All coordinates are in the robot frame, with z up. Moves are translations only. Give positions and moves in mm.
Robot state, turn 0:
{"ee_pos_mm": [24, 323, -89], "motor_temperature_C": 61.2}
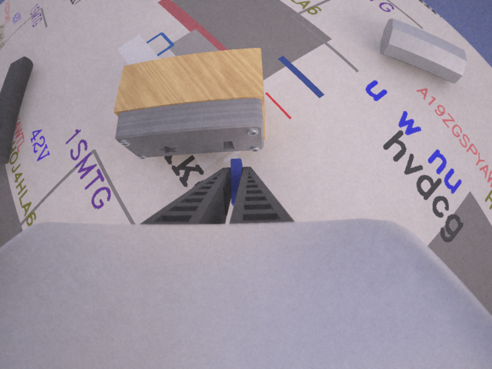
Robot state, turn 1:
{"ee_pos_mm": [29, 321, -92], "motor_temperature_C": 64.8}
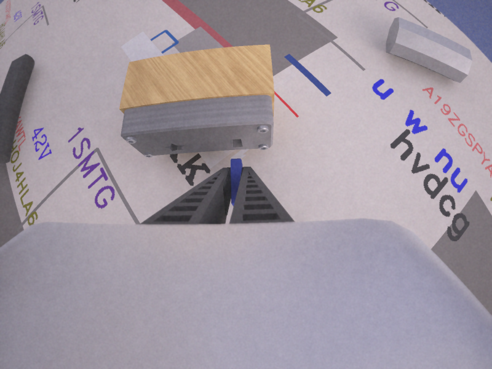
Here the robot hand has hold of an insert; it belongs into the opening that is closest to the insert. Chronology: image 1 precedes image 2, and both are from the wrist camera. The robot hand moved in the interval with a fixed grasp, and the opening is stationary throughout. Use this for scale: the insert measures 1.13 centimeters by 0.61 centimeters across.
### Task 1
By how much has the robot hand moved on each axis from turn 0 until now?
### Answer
[5, -2, -3]
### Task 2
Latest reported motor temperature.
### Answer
64.8 C
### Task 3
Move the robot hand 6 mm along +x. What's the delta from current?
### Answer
[6, 0, 0]
